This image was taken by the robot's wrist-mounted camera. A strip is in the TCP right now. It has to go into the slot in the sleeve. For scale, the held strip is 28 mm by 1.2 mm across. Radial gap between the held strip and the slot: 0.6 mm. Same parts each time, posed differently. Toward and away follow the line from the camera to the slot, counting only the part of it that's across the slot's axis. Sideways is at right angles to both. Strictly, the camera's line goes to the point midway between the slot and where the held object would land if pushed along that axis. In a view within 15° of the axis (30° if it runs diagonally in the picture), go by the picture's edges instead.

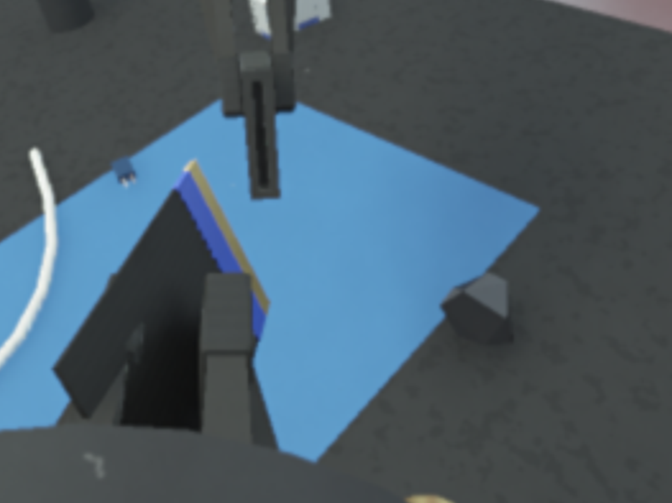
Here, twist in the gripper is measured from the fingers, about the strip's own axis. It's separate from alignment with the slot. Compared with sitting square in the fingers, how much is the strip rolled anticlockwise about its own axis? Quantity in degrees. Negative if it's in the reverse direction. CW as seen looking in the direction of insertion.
27

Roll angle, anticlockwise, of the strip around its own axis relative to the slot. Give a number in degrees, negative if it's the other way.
22

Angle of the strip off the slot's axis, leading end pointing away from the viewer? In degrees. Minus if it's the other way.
-2

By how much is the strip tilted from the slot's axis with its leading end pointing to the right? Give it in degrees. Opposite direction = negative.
12
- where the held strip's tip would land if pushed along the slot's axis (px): (233, 120)
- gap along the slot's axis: 61.0 mm

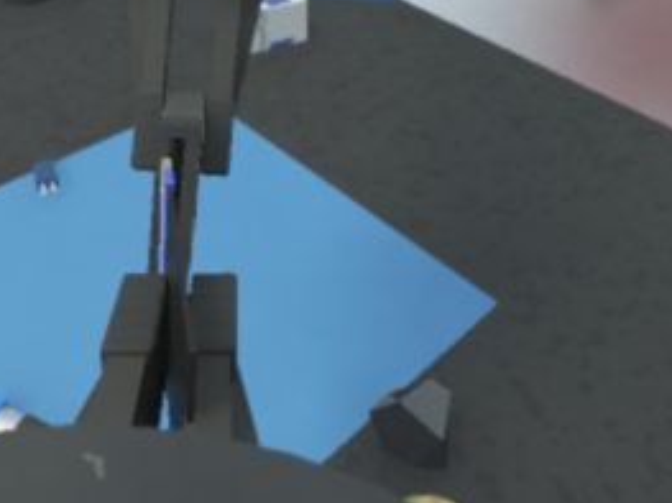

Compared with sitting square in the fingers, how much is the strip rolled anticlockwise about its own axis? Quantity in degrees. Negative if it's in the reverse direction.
-3

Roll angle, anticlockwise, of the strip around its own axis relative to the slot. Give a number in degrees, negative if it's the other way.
3

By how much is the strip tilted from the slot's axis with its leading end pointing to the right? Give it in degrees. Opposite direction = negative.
-9
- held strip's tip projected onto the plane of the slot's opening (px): (174, 194)
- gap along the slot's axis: 17.2 mm

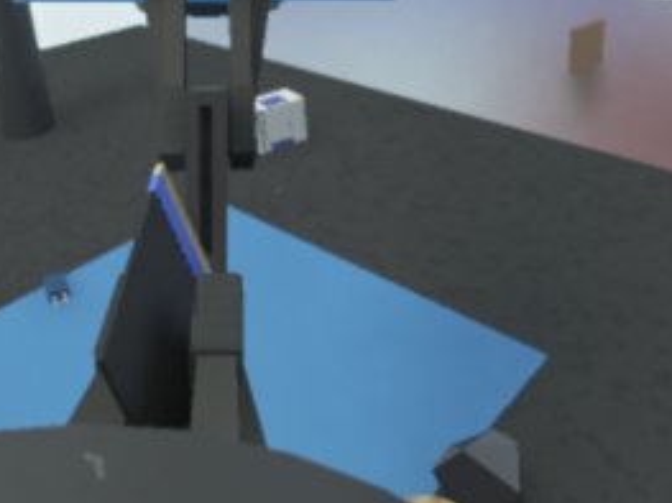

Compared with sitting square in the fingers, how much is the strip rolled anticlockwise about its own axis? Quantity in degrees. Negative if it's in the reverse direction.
22

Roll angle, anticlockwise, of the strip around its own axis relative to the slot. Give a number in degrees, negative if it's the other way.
22

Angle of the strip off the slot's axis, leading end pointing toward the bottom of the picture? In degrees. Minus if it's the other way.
-13

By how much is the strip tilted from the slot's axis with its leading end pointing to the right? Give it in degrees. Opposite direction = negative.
1
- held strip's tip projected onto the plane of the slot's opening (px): (196, 215)

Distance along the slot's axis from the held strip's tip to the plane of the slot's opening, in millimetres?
Unclear when looking along the axis: about 12 to 26 mm. A side view would settle it.

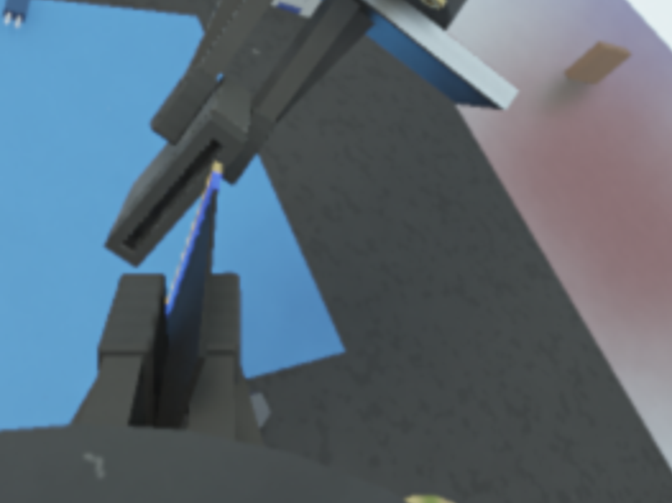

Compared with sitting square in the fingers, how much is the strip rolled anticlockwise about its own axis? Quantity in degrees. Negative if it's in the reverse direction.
-18

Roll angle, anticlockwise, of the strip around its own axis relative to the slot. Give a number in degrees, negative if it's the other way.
20

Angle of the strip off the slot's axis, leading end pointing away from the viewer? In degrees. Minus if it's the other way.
8

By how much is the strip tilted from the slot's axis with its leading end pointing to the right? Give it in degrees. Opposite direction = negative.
-3
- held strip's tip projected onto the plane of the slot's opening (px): (203, 196)
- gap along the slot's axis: 13.4 mm

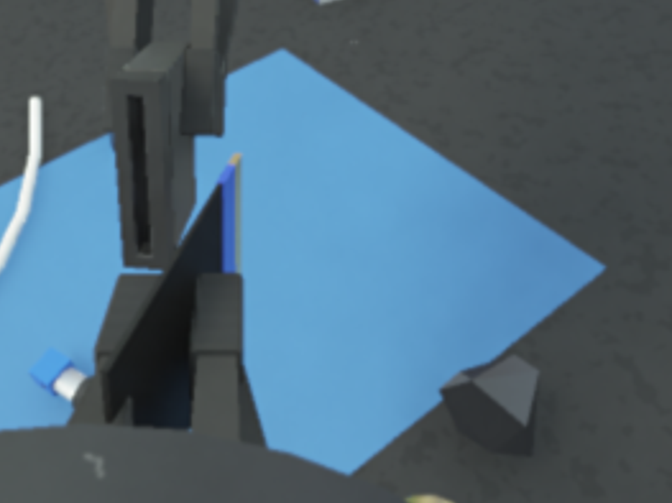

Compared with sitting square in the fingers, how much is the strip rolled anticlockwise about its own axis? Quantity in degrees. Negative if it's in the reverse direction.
0

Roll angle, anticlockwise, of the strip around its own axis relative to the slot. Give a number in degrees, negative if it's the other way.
0

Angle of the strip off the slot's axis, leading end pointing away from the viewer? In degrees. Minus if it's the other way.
-2

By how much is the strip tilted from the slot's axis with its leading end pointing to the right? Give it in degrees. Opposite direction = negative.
5
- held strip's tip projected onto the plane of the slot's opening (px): (240, 225)
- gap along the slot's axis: 1.7 mm

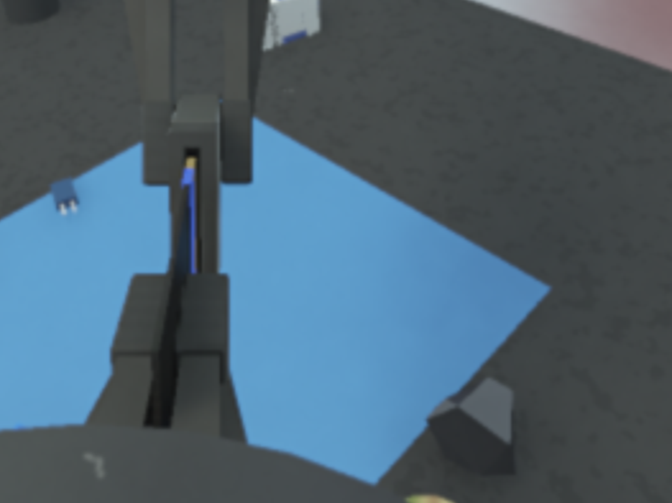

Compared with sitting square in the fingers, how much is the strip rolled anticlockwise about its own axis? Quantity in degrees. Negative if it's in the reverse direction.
0

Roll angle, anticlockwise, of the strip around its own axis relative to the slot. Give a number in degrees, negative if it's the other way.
0

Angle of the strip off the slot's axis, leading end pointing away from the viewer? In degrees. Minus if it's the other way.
0

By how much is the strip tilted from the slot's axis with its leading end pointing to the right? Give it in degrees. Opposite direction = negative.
0
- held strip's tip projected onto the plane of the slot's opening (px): (193, 229)
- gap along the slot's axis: 3.1 mm

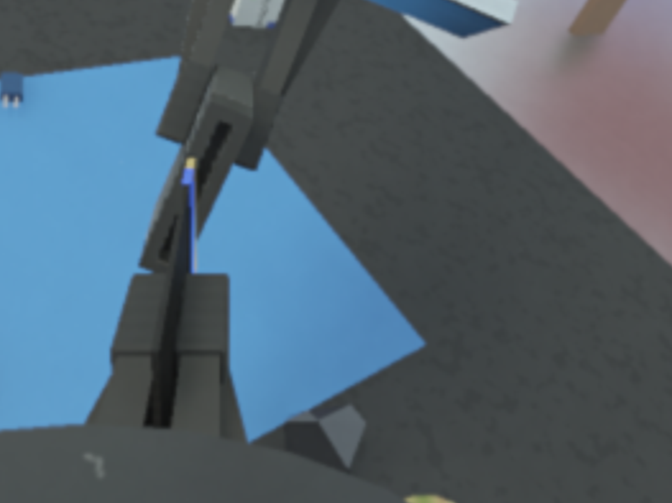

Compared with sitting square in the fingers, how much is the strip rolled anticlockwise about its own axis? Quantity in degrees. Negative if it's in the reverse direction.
0

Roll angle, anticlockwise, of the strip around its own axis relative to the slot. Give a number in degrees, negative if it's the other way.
23

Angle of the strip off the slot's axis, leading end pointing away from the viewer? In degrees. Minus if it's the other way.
3

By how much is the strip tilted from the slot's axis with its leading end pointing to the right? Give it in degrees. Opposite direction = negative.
0
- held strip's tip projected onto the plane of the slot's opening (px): (196, 213)
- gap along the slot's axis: 8.2 mm

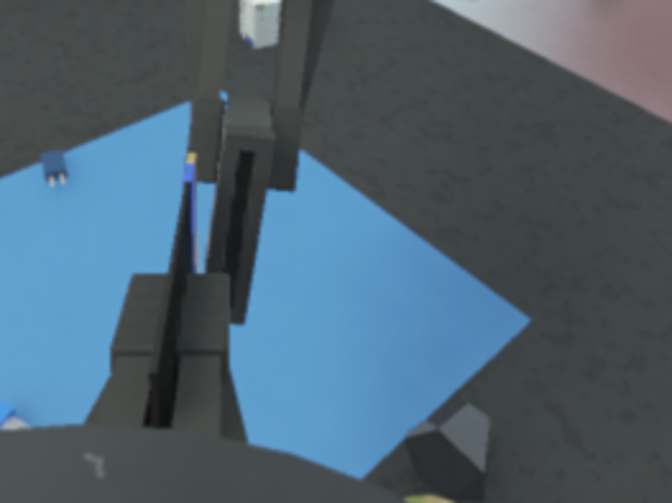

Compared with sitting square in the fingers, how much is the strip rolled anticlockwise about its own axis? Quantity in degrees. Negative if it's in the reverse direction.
0

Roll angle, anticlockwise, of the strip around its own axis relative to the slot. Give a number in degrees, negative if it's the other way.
8

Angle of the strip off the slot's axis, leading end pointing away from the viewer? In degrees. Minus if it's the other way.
-3

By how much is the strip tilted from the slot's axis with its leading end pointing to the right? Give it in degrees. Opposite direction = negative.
0
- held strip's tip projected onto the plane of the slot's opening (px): (194, 228)
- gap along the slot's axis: 0.8 mm
